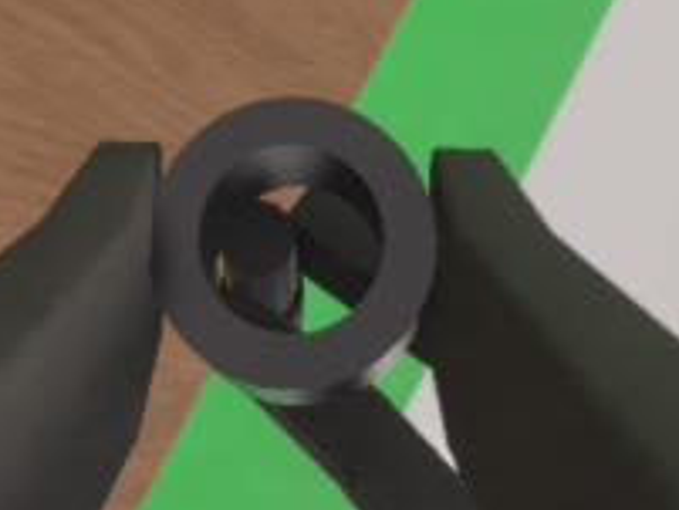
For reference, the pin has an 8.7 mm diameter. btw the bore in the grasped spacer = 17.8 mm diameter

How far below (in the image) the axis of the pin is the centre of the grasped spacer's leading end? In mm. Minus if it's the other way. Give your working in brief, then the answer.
Leading end at (299, 268), pin at (257, 237)
Gap along the axis ≈ 3.9 mm
Pushed straight on, it lands at (299, 277)
Its miss has a component of 39.9 px down in the image
Scale that way ≈ 9.02 px/mm
Offset = 39.9 / 9.02 = 4.4 mm
Final answer: 4.4
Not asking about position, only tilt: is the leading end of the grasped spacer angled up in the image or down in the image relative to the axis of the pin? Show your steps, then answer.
Leading end at (299, 268)
10 mm back along its center line: (294, 250)
If it were straight, that would be at (300, 244)
The difference has a component of 5.9 px down in the image
At about 9.95 px/mm, that's 5.9 / 9.95 = 0.6 mm
Its tail end leans asin(0.6 / 10) = 3° that way, so its leading end points up in the image
Final answer: Up
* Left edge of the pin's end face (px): (218, 237)
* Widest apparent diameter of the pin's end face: 78 px
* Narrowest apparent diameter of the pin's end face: 77 px
